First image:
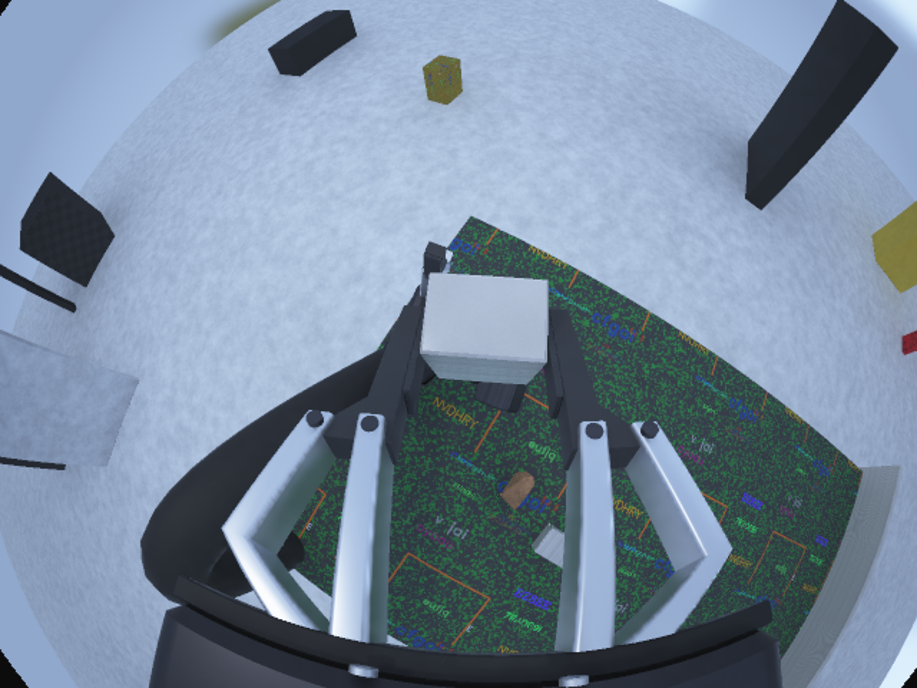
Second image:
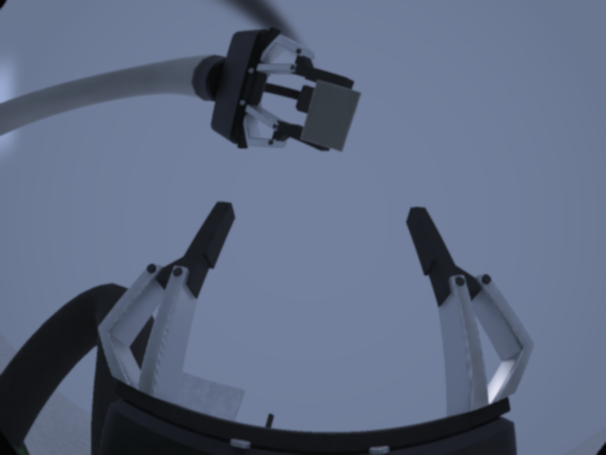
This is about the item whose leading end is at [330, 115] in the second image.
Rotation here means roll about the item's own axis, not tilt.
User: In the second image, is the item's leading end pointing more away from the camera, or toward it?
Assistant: Toward
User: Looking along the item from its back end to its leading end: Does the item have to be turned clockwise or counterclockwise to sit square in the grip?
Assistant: Counterclockwise
